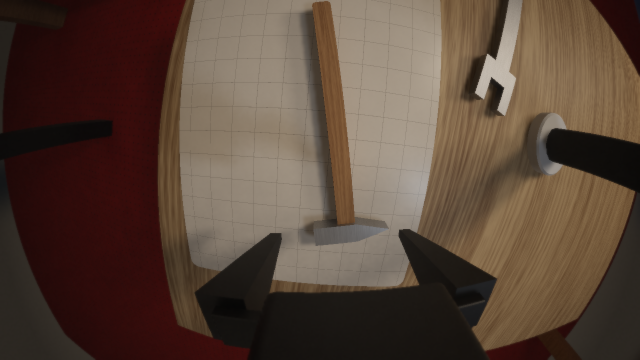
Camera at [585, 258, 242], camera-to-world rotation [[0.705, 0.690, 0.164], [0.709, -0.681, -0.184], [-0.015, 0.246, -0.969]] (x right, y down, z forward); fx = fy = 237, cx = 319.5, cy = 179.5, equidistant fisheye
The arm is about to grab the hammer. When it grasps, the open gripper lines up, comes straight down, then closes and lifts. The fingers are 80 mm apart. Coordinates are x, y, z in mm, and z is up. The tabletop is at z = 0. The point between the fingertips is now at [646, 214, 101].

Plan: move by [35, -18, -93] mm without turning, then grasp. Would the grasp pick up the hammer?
No.

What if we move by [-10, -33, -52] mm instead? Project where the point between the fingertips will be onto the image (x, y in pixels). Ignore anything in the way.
[302, 224]

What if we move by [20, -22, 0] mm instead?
[337, 271]

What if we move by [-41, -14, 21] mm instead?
[275, 220]

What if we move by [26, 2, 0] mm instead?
[368, 256]
